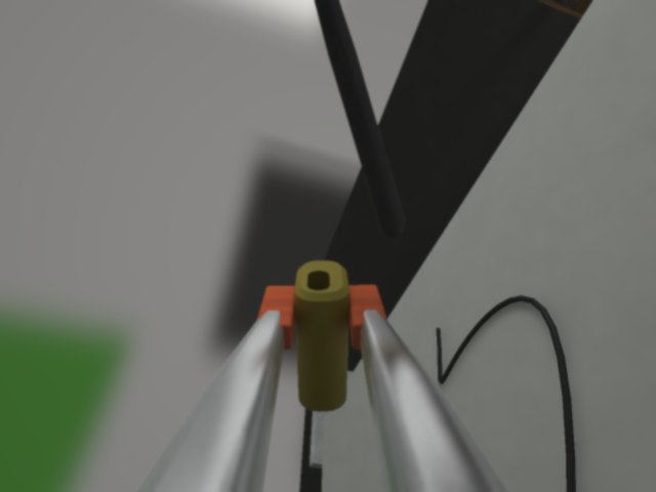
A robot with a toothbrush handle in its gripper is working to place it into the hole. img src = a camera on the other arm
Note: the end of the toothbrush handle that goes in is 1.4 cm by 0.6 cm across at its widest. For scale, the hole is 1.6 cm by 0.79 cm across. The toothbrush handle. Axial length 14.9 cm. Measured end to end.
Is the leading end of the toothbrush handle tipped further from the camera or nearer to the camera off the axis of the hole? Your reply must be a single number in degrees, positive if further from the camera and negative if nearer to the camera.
-12

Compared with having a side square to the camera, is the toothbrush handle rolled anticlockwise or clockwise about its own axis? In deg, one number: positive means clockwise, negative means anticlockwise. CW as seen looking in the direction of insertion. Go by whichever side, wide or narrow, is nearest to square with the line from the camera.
21

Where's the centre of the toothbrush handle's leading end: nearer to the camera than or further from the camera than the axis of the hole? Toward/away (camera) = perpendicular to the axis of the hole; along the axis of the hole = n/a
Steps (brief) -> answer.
Leading end at [396, 235], hole at [318, 280]
Gap along the axis ≈ 16.0 mm
Pushed straight in, it lands at [393, 277]
Its miss has a component of 5.3 px further from the camera
Scale that way ≈ 1.22 px/mm
Offset = 5.3 / 1.22 = 4.3 mm
Final answer: further

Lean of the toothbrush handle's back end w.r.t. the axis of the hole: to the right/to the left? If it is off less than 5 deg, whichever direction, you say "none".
left

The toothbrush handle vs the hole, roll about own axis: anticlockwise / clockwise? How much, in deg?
29 deg clockwise

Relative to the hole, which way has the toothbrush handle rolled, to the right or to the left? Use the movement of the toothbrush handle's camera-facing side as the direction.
left
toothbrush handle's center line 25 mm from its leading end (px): [375, 163]
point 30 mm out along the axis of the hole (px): [317, 195]
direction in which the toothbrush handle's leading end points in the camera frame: [0.30, 0.95, 0.12]
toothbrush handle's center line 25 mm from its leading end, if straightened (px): [401, 160]
